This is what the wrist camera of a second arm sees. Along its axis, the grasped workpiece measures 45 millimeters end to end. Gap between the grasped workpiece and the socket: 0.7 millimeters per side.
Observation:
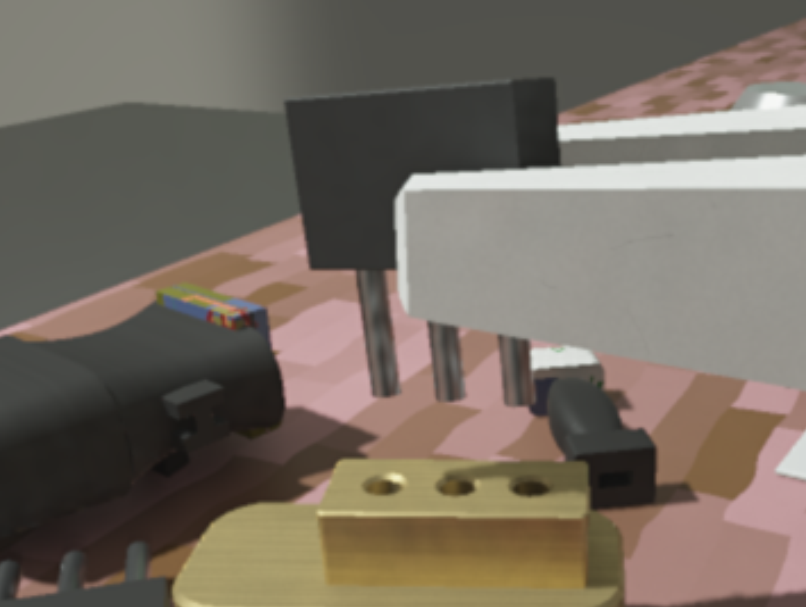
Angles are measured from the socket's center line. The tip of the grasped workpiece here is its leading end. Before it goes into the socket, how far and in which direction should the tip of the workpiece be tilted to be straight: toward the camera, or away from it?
7.8° away from the camera

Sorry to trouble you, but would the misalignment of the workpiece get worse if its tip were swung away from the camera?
No

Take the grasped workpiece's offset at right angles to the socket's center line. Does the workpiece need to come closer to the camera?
No.

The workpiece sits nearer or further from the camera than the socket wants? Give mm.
Nearer, 2.1 mm.

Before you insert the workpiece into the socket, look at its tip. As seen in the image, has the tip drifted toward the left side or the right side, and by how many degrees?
The right side, 3.2 degrees
